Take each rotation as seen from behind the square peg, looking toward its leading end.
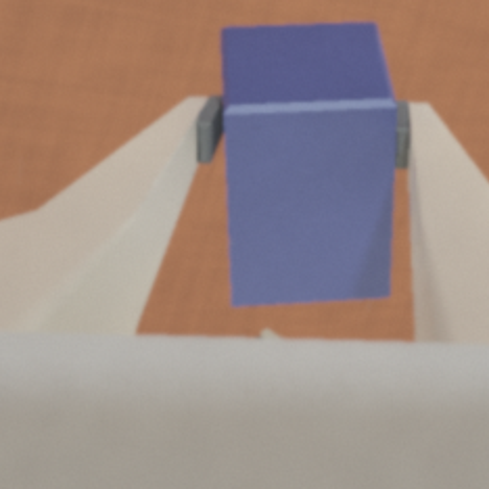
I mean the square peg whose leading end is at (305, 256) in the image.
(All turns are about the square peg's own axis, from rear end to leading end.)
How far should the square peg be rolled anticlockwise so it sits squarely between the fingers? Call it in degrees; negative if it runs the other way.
-7
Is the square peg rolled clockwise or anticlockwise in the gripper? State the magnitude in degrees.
7° anticlockwise
